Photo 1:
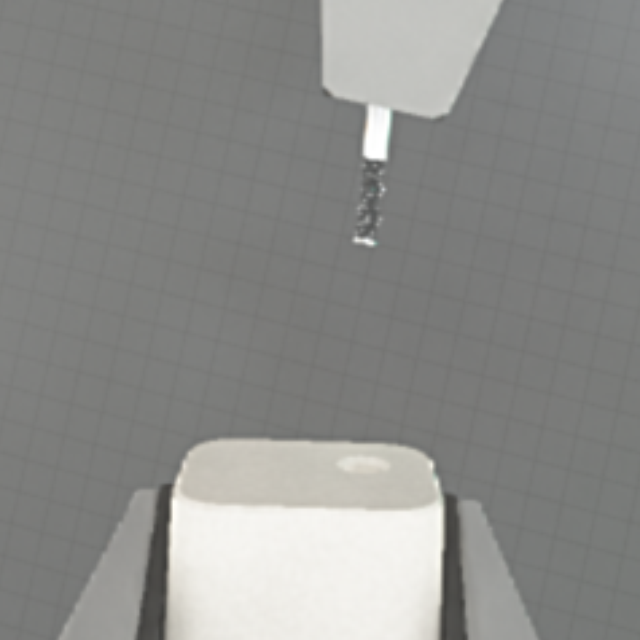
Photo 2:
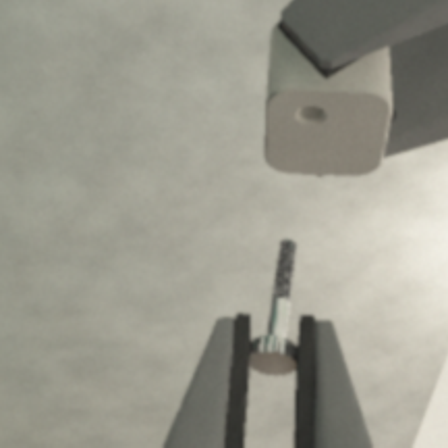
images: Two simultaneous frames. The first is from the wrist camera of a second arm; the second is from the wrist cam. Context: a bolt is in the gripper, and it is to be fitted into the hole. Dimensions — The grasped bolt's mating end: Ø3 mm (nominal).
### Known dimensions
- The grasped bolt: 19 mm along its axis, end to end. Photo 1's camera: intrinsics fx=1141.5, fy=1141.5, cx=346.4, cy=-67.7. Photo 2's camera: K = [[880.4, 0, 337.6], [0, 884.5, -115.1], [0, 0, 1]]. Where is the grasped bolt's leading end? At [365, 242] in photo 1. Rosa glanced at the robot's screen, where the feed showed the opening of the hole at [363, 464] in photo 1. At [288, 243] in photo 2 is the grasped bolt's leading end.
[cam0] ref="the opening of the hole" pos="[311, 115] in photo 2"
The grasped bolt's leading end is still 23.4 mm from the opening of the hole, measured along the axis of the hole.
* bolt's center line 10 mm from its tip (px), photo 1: [374, 154]
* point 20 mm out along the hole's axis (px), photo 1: [370, 277]
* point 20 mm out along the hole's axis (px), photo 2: [309, 221]
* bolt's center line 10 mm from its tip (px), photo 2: [280, 305]
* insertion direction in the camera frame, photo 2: [0.00, -0.65, 0.76]
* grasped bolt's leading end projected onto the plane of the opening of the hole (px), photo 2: [293, 117]
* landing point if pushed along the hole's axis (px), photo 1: [357, 455]

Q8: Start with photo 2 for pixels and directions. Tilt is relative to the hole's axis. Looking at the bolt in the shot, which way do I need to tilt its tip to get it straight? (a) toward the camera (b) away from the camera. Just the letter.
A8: a

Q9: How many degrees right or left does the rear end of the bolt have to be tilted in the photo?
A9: 5° right.

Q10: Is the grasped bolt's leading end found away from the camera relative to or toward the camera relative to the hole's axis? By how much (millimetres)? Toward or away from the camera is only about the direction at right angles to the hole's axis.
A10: 0.5 mm away

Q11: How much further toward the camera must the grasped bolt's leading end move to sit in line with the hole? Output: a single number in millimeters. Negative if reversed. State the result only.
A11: 0.5
